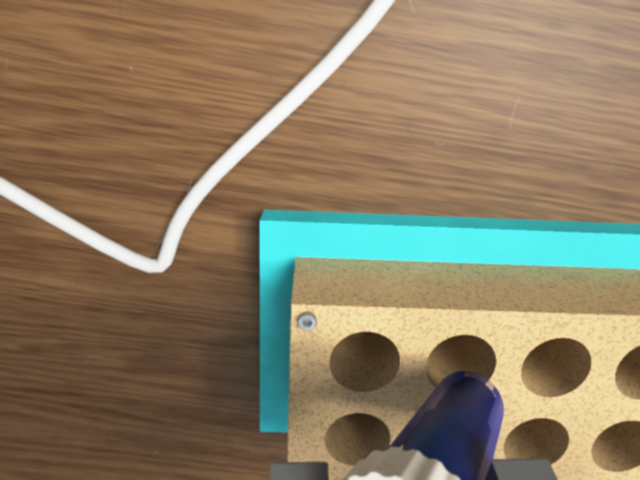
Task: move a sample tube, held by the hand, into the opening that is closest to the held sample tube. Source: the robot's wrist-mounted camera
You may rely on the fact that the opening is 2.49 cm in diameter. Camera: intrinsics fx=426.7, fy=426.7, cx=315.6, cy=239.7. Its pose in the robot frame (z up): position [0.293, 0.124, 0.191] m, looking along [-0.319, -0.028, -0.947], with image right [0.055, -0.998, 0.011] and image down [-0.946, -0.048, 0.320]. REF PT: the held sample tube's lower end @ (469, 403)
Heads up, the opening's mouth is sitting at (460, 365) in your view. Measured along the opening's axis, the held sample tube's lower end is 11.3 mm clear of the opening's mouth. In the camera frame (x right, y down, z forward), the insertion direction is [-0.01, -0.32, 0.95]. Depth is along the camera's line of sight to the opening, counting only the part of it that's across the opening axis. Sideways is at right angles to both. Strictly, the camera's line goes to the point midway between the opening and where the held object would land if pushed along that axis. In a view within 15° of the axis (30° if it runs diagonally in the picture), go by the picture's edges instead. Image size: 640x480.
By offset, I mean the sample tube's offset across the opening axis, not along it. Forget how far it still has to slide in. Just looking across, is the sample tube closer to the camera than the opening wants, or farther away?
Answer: farther away

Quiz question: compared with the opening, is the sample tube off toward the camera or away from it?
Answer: Away from it

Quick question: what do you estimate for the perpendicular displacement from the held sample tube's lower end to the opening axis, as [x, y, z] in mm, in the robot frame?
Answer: [6.8, 0.0, 0.0]

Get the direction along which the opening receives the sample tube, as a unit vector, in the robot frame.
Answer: [0.00, 0.00, -1.00]

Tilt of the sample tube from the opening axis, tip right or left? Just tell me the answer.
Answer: right

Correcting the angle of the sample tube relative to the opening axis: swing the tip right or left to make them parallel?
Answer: left

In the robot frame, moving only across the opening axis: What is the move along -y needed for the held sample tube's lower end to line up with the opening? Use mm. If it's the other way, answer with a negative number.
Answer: 0

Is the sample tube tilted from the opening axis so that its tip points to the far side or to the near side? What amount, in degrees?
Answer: far side, 31°

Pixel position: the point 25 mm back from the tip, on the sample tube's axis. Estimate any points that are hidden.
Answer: (455, 430)

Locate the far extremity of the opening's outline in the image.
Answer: (474, 391)

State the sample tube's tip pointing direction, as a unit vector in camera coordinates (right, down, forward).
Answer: [0.47, 0.03, 0.88]

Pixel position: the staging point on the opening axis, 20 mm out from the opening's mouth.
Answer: (482, 404)

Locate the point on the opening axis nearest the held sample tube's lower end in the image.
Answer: (472, 386)

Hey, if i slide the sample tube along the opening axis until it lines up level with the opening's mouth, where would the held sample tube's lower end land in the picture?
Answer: (457, 381)

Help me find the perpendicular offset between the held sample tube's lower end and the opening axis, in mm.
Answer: 7 mm
